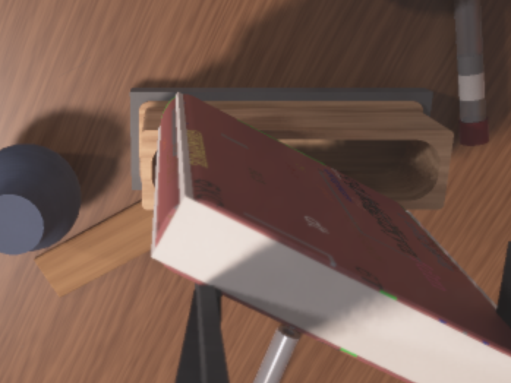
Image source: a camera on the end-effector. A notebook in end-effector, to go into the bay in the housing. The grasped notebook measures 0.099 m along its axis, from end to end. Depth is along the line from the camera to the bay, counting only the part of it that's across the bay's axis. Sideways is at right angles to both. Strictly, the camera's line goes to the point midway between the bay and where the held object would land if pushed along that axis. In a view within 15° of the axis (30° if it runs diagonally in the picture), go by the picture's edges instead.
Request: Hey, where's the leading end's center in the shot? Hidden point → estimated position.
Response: (285, 170)

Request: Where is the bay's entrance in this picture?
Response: (295, 170)

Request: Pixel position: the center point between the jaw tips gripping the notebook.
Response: (356, 279)

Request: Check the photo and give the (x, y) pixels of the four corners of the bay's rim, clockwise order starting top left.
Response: (151, 139), (442, 139), (434, 200), (151, 200)

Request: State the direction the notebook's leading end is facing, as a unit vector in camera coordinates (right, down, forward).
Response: [0.00, -0.34, 0.94]

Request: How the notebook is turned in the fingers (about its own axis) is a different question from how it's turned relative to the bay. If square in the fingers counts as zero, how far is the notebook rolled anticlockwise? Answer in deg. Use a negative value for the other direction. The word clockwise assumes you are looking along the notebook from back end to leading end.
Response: -27.5

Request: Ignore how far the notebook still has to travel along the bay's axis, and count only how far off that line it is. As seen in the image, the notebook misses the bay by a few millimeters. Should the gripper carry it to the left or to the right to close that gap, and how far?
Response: To the right, 2.5 mm

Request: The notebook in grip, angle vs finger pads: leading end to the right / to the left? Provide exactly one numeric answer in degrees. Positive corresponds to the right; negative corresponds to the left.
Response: 0.0

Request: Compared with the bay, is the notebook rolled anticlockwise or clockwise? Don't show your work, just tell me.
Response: Clockwise

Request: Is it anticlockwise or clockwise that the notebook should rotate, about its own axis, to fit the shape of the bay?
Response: Anticlockwise

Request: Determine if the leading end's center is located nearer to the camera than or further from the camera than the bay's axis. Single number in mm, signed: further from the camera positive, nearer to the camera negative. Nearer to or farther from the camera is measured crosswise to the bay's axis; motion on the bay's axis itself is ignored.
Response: -1.6

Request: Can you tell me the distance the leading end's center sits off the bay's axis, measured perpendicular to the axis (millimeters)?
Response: 3.0 mm
